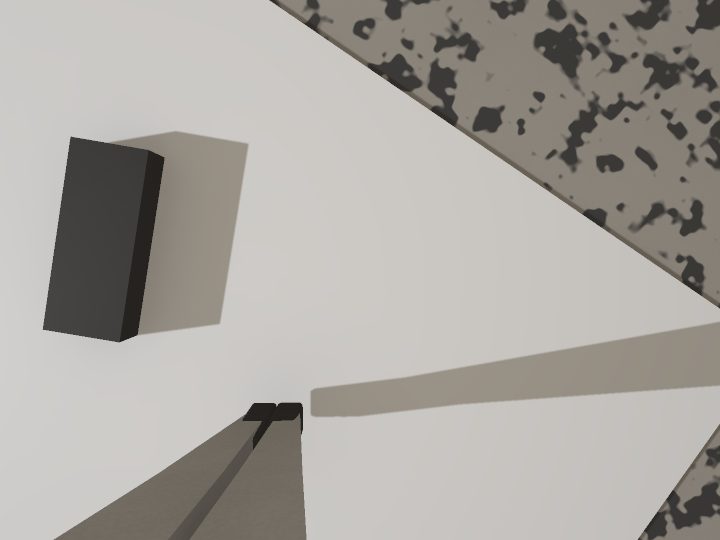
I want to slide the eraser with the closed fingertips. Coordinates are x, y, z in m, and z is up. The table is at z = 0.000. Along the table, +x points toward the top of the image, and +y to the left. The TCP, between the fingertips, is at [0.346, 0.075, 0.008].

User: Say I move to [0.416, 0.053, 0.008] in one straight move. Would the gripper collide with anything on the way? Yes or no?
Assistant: No

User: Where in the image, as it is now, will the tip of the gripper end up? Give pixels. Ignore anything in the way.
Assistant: [350, 186]

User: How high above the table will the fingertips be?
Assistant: 0.008 m
